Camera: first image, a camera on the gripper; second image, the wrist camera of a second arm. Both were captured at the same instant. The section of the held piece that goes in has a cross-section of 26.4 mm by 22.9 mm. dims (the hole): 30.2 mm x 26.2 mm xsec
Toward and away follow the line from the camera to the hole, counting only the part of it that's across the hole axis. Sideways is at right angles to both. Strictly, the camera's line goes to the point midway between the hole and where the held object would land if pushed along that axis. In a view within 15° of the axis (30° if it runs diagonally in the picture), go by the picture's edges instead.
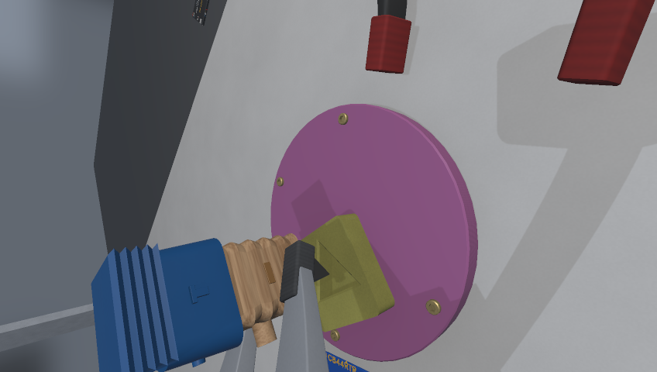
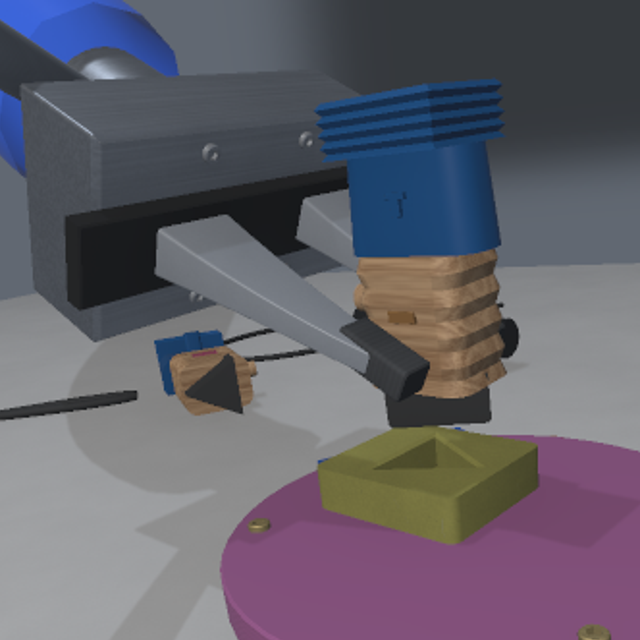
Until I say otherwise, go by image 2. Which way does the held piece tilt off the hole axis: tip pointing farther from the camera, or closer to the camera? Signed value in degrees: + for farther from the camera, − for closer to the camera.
3
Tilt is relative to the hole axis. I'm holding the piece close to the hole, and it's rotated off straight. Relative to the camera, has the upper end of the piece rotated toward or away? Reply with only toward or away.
toward
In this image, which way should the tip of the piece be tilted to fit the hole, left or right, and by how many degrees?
Left, 2 degrees
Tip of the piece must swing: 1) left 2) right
1
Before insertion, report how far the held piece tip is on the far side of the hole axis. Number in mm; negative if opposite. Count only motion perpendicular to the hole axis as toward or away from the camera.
-4
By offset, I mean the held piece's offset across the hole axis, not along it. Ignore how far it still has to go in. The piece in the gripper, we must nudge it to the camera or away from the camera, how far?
Away from the camera, 4 mm.
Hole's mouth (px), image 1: (330, 275)
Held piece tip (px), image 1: (306, 267)
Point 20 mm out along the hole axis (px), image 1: (298, 286)
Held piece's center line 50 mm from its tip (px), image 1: (201, 296)
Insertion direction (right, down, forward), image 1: [0.70, -0.02, 0.71]
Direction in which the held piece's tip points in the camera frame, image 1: [0.67, 0.01, 0.74]
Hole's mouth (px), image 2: (426, 455)
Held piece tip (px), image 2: (443, 415)
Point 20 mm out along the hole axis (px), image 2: (421, 384)
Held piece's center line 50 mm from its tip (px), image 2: (420, 217)
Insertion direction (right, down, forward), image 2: [0.09, 0.93, 0.36]
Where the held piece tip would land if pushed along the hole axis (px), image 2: (446, 459)
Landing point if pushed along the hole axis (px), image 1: (325, 262)
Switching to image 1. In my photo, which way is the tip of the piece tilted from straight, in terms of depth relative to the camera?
Away from the camera
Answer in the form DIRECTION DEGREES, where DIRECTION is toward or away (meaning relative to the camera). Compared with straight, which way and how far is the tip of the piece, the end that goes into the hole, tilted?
away 3
